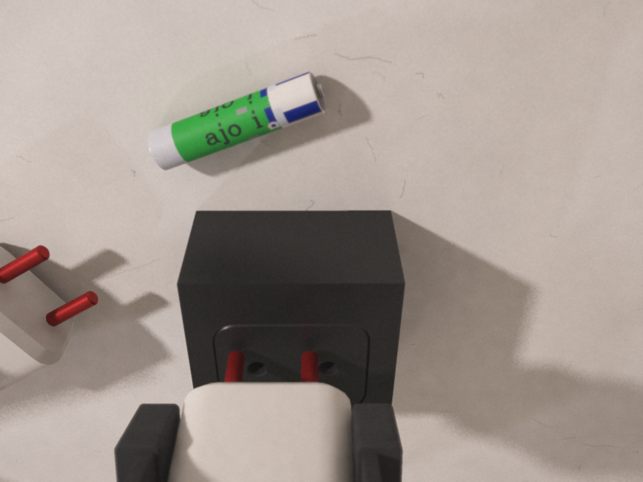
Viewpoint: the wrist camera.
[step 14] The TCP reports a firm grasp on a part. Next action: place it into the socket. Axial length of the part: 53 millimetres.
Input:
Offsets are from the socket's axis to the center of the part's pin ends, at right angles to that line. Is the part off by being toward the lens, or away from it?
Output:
Toward the lens, 7.0 mm.

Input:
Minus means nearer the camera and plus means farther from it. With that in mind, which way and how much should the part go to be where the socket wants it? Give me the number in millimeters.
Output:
+7.0 mm

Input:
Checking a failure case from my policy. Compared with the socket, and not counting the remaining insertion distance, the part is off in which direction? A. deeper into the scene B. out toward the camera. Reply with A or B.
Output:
B

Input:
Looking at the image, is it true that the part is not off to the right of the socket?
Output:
Yes

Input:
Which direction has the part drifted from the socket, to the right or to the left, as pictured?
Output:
It has drifted to the left.

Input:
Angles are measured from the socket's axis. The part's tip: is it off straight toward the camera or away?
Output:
Toward, by 2.9°.

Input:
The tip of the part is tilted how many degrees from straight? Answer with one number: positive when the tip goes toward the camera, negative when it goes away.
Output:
+2.9°

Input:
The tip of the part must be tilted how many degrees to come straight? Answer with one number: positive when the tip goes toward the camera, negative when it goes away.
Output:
-2.9°
